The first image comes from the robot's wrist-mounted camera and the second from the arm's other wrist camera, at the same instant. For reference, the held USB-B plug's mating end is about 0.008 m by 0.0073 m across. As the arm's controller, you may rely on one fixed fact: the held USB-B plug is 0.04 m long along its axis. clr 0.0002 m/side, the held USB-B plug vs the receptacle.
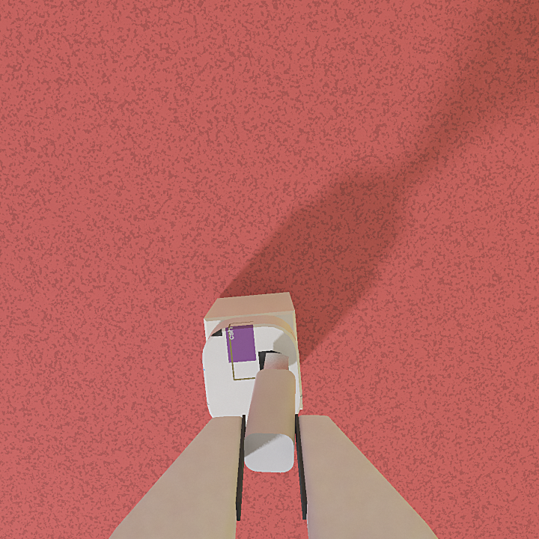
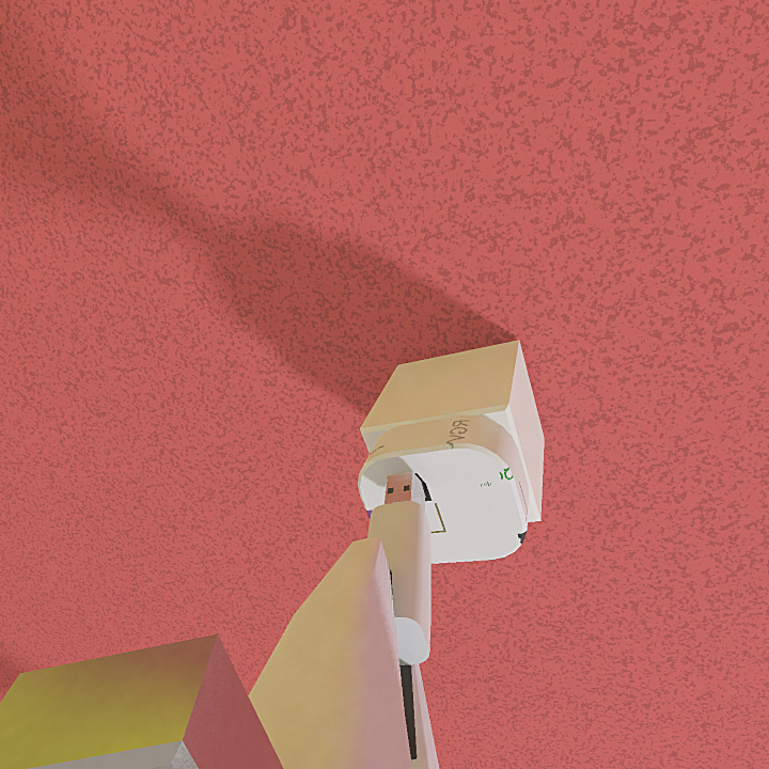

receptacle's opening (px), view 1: (270, 362)
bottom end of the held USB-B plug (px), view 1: (277, 363)
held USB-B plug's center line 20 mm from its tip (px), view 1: (273, 401)
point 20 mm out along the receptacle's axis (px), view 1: (271, 387)
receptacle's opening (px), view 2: (409, 488)
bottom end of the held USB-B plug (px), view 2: (404, 485)
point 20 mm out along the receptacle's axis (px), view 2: (386, 549)
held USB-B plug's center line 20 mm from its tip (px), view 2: (399, 552)
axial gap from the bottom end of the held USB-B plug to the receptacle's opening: 2.0 mm
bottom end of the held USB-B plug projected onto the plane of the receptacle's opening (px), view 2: (406, 480)
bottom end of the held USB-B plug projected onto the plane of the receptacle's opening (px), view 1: (277, 361)
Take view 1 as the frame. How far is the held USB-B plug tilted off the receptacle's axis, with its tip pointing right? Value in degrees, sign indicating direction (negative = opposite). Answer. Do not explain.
5
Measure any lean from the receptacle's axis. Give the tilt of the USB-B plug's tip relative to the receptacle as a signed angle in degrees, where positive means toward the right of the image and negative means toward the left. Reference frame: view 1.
+5°
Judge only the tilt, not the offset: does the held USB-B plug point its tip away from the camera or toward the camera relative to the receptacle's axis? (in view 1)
toward
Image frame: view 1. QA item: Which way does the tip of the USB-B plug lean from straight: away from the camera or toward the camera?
The tip leans 10° toward the camera.
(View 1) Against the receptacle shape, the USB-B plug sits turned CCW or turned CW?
CW
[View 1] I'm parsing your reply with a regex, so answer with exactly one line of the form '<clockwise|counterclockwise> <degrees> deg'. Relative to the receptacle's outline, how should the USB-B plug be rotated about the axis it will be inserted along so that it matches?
counterclockwise 4 deg
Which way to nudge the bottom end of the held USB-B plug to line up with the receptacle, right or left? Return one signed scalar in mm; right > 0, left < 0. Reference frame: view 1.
-2.2
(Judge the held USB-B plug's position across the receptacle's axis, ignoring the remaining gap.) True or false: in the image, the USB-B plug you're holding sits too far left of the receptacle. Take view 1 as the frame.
False
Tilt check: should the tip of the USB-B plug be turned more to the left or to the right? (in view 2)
right
